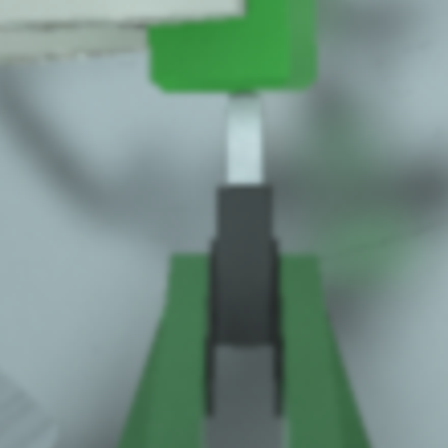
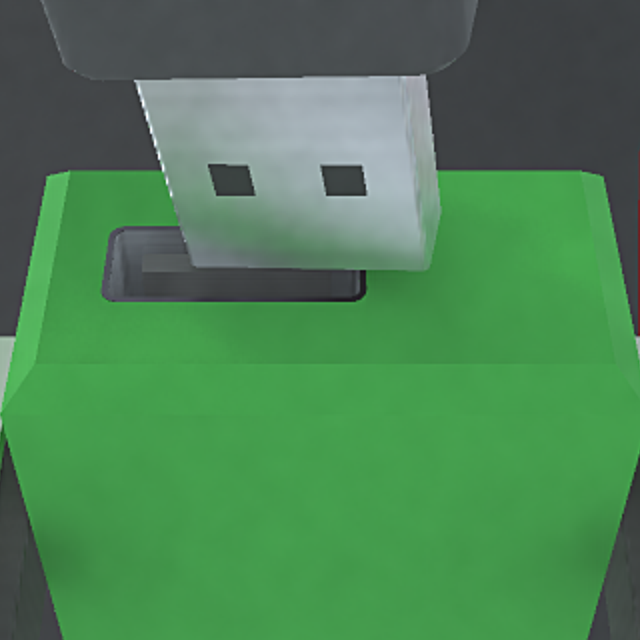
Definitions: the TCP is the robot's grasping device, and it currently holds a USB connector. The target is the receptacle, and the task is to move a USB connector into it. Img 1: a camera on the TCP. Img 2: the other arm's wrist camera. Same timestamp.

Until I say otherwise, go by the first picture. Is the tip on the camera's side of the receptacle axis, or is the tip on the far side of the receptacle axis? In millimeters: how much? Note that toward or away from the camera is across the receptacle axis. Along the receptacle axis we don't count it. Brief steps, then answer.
The first picture: tip at [244, 100], receptacle at [234, 92]
The second picture: tip at [316, 240], receptacle at [235, 263]
Let g be the gap along the axis, d the offset away from the first picture's camera, and s the offset to the right in the first picture
s ≈ 1.3 mm
In the first picture it looks 1.0 mm out along the axis: 1.0 g = 1.0
In the second picture it looks 4.1 mm across the axis (right is positive): 0.96 d + 0.28 s = 4.1
Solving: g = 1.0 mm, d = 3.9 mm
Final answer: Far side, 3.9 mm

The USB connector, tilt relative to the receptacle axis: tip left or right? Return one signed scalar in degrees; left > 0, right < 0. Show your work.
Tip at [244, 100]
30 mm back along its center line: [244, 319]
If it were straight, that would be at [250, 314]
The difference has a component of 6.8 px left
At about 7.53 px/mm, that's 6.8 / 7.53 = 0.9 mm
Its tail end leans asin(0.9 / 30) = 2° that way, so its tip points right
Final answer: -2

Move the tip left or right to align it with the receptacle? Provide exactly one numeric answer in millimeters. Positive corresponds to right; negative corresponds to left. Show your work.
Tip at [244, 100], receptacle at [234, 92]
Gap along the axis ≈ 1.0 mm
Pushed straight in, it lands at [244, 92]
Its miss has a component of 9.8 px right
Scale that way ≈ 7.49 px/mm
Offset = 9.8 / 7.49 = 1.3 mm
Final answer: -1.3

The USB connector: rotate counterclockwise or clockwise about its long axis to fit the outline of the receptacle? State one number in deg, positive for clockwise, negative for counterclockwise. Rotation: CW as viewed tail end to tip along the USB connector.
-11

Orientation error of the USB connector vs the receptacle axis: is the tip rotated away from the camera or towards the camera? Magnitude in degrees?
Away, 9°

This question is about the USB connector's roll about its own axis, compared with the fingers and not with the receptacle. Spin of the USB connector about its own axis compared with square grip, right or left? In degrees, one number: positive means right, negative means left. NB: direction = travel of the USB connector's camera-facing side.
0

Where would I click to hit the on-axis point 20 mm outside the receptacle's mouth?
[238, 241]

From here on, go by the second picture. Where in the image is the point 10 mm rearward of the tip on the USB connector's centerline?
[280, 69]

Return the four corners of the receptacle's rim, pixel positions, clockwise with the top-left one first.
[116, 231], [358, 231], [359, 297], [107, 297]

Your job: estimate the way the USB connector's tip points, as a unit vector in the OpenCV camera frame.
[0.15, 0.62, 0.77]

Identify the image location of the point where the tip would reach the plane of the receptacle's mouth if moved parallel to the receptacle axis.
[316, 256]

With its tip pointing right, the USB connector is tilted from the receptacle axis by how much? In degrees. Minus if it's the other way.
9
